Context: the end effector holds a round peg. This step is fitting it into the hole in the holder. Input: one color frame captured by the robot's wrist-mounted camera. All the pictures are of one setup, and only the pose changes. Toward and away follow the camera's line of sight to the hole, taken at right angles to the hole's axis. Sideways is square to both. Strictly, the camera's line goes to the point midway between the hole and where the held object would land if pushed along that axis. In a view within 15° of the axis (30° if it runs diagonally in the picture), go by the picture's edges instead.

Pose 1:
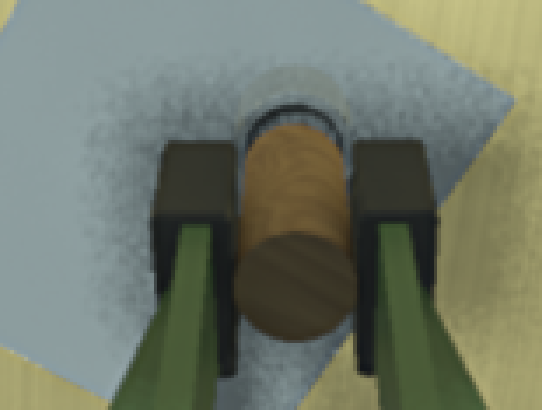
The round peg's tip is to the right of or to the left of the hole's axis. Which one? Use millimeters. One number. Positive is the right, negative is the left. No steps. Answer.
0.0
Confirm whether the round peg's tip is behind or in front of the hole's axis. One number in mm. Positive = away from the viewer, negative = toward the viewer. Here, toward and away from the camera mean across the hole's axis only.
0.0

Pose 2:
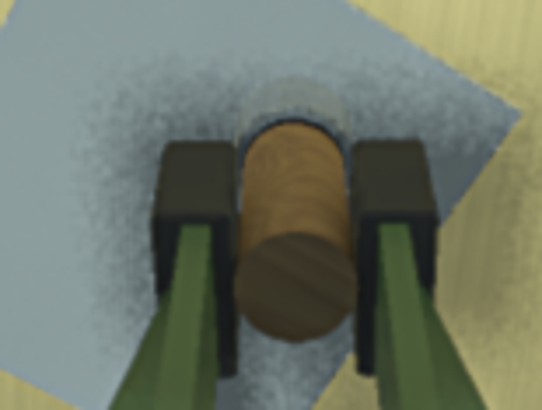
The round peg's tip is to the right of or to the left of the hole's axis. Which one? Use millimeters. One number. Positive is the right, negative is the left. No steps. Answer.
0.0
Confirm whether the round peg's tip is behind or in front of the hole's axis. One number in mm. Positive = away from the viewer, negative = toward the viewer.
-0.1

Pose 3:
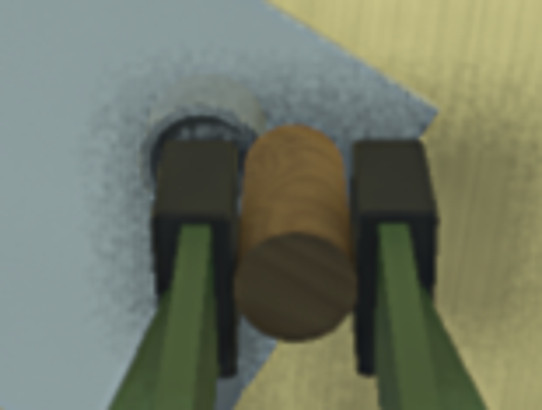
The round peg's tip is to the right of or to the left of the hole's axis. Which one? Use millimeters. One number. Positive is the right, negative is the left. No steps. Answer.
+12.7

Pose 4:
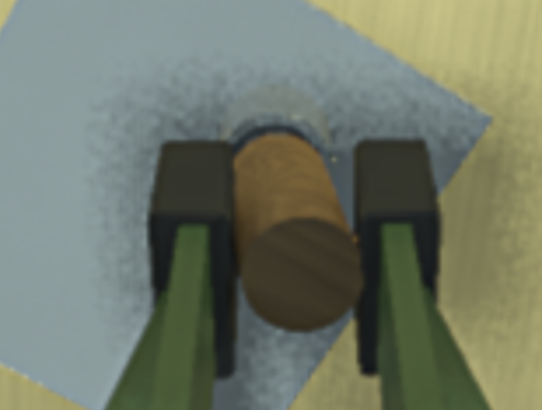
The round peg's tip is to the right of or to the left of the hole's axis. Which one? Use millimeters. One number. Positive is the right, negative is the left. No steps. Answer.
+0.7
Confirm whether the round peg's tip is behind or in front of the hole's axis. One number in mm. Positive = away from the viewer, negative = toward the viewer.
-2.4

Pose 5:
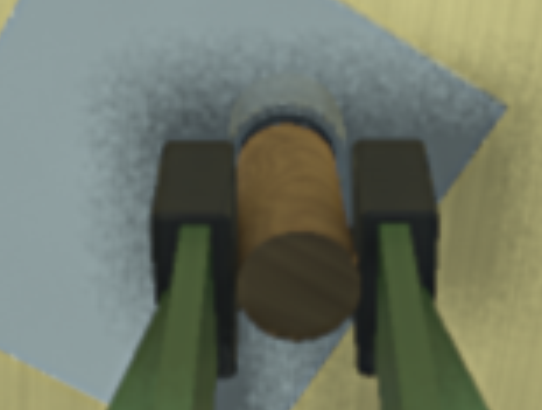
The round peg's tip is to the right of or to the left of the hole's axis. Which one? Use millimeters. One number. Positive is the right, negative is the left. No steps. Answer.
0.0
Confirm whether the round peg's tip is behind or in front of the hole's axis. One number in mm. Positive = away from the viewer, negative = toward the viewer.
-1.9

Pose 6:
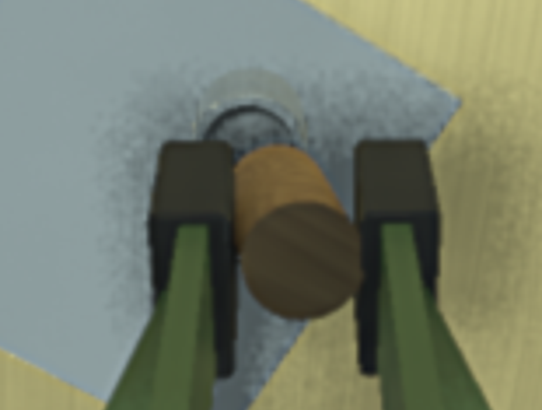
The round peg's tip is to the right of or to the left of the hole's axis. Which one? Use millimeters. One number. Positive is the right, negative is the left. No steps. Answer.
+4.5
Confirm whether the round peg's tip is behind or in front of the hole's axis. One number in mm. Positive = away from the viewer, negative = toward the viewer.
-0.7

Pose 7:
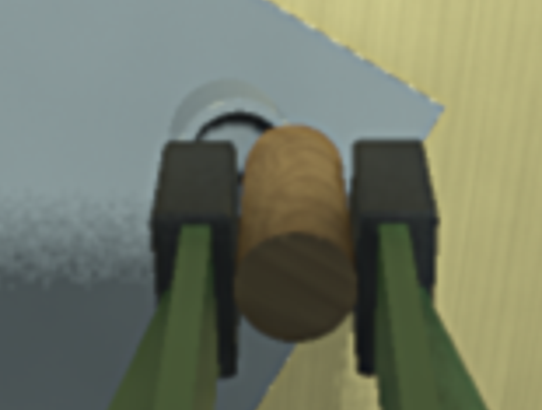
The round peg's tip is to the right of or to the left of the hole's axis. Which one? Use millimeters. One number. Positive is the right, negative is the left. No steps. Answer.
+6.2

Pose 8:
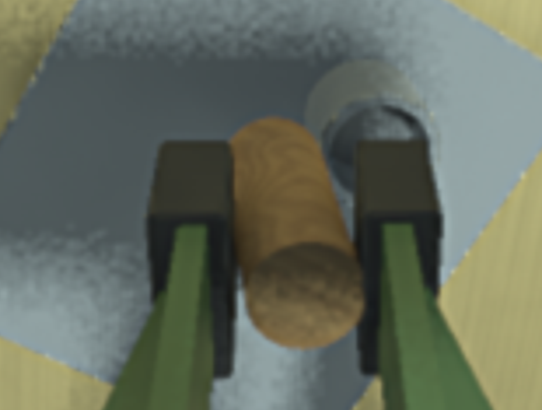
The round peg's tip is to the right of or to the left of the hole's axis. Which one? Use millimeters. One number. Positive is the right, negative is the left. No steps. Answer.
-14.4
